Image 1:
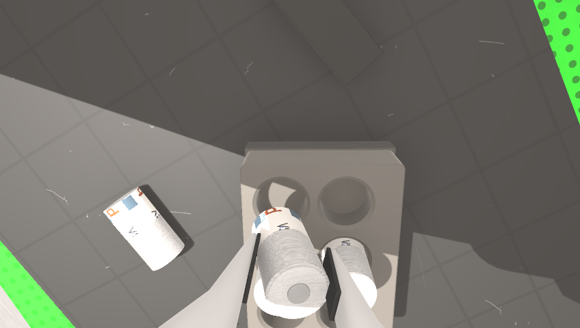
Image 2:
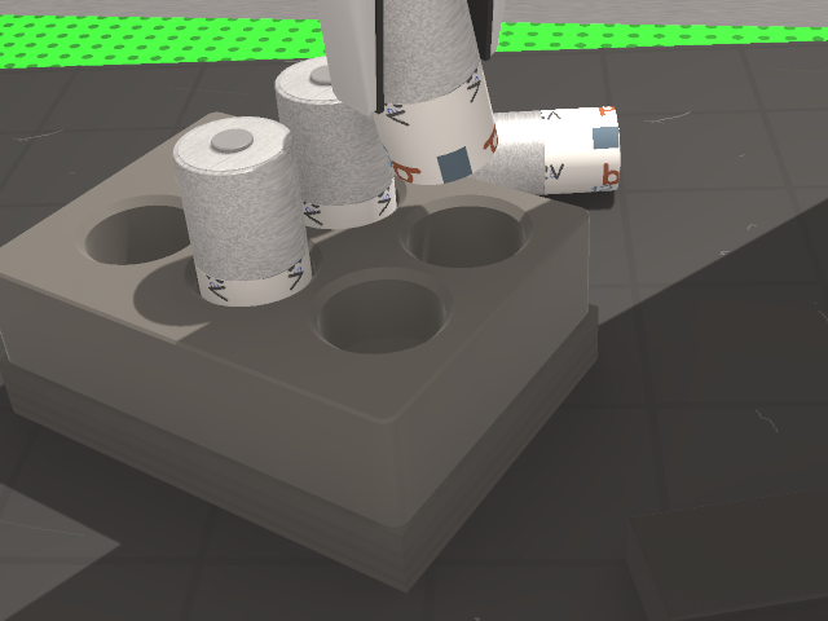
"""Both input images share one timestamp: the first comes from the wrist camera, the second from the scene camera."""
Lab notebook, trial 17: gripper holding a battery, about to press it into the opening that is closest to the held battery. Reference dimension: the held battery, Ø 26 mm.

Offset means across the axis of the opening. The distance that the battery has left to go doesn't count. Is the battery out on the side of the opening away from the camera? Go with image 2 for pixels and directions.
Yes
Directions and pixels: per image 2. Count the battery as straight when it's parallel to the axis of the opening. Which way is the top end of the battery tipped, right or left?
It's tipped left.
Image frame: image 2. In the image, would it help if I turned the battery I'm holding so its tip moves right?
No
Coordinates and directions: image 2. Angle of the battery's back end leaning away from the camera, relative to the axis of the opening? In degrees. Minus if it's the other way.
-9
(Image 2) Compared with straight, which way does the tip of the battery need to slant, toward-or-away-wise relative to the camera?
Toward the camera
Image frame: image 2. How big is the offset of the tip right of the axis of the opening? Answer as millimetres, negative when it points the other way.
-4.2
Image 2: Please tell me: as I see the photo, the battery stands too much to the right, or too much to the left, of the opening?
Too much to the left
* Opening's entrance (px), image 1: [281, 203]
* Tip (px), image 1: [277, 229]
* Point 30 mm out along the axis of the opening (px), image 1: [278, 228]
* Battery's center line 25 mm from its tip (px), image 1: [286, 257]
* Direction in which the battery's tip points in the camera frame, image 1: [-0.20, -0.34, 0.92]
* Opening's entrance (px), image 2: [465, 229]
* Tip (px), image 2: [442, 148]
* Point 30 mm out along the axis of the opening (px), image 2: [459, 115]
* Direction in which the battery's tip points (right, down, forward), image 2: [0.23, 0.69, 0.69]
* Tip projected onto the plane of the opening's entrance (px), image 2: [447, 221]
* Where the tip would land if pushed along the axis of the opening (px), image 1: [279, 213]
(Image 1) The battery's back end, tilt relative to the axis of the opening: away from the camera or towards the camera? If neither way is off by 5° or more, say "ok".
ok
